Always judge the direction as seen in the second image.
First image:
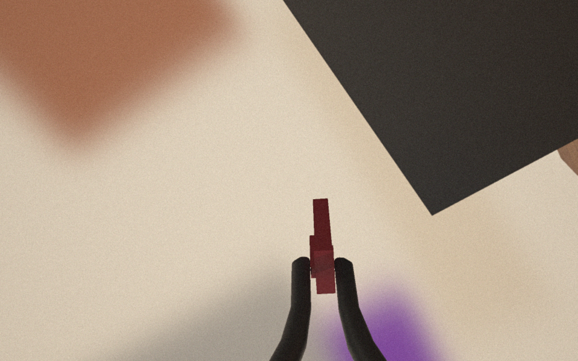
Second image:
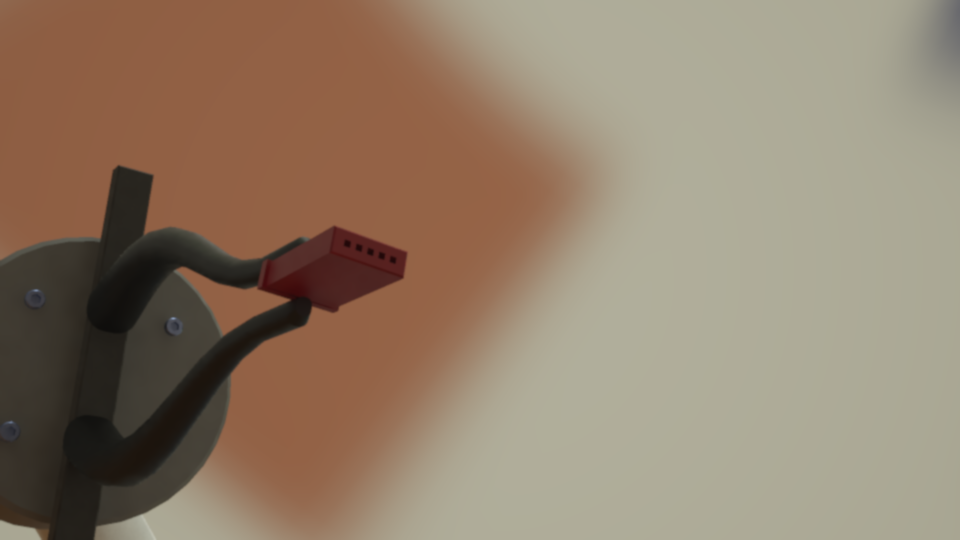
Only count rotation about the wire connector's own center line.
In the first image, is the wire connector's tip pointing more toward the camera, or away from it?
Away
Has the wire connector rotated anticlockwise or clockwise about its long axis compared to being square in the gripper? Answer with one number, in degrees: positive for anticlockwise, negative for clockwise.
-5.2
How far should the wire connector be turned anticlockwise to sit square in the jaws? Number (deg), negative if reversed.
5.2
